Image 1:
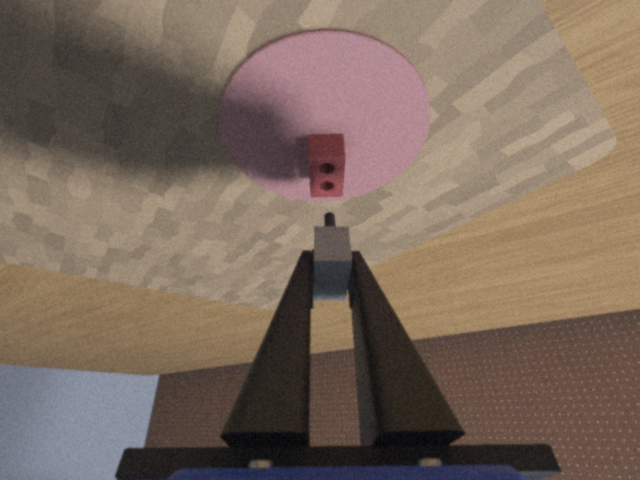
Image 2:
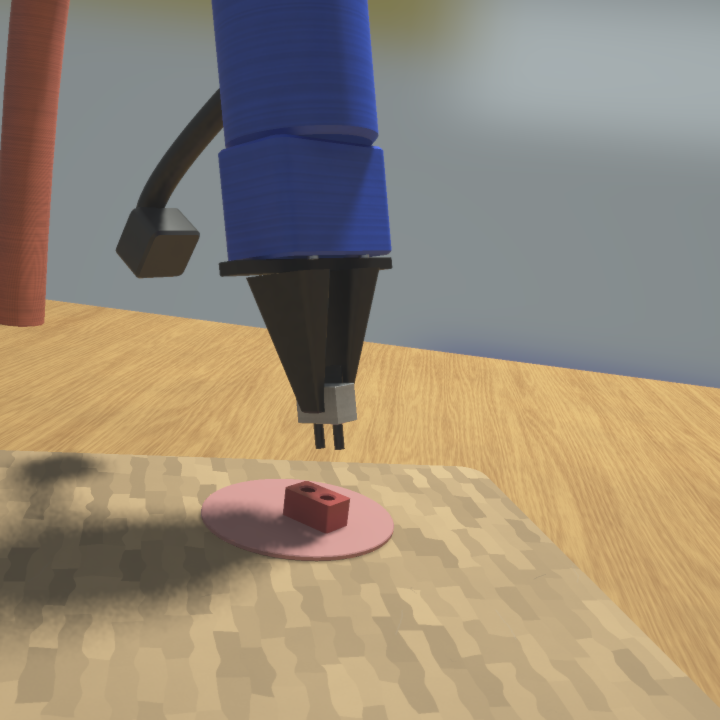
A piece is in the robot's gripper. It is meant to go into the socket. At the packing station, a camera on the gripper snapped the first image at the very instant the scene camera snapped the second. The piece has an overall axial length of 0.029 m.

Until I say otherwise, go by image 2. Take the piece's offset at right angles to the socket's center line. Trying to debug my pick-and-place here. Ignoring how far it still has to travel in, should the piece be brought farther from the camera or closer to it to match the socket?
Farther
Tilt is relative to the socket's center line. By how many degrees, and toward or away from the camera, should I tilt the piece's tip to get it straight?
9 degrees, away from the camera.
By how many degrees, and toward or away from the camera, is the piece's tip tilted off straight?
9 degrees, toward the camera.
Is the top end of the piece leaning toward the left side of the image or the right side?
Left side
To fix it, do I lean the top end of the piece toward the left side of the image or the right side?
Right side
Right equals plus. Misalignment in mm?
3.4 mm
